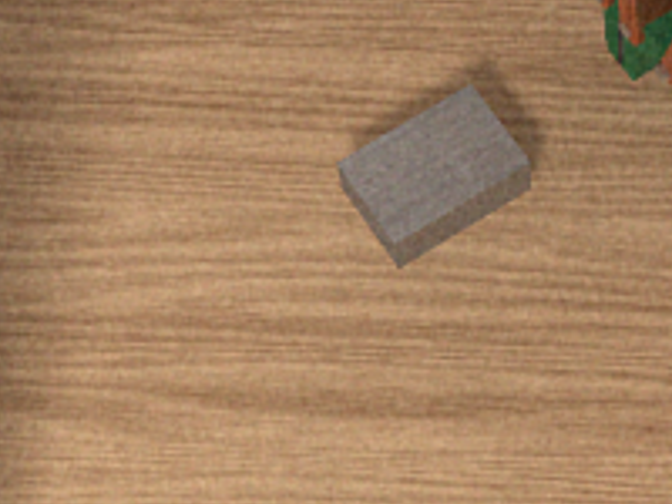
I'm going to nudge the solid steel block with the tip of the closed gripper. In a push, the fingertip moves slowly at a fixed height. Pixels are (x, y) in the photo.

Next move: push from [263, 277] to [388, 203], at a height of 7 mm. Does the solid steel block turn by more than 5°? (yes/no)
no
